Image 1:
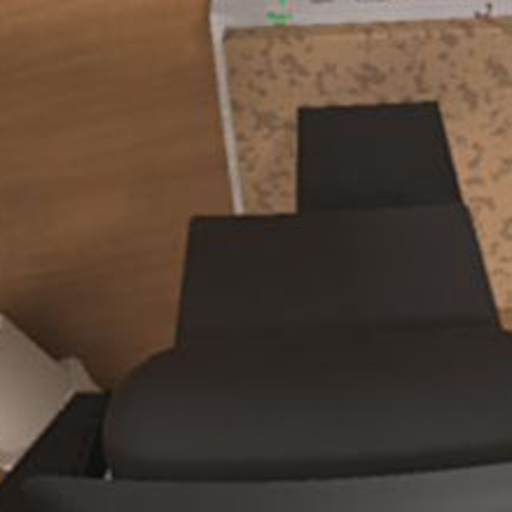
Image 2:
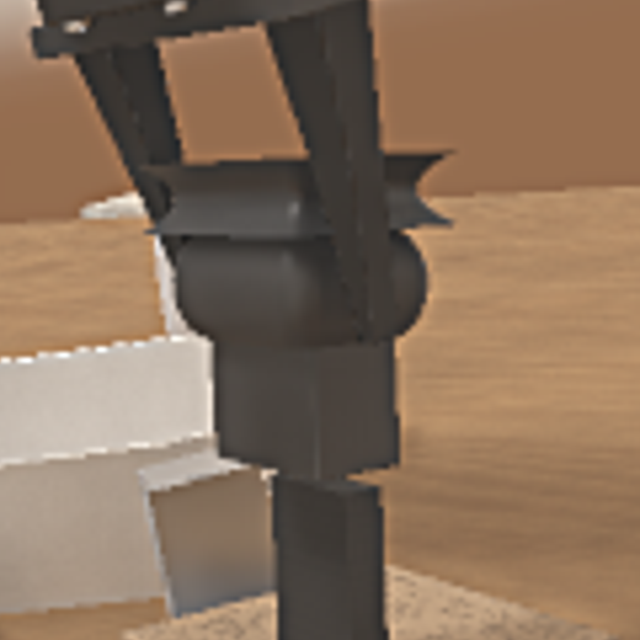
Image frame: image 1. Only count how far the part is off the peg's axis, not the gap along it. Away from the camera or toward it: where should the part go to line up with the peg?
Away from it
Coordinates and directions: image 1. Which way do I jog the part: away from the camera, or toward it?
away
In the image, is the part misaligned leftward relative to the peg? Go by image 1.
Yes
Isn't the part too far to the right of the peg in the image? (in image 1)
No
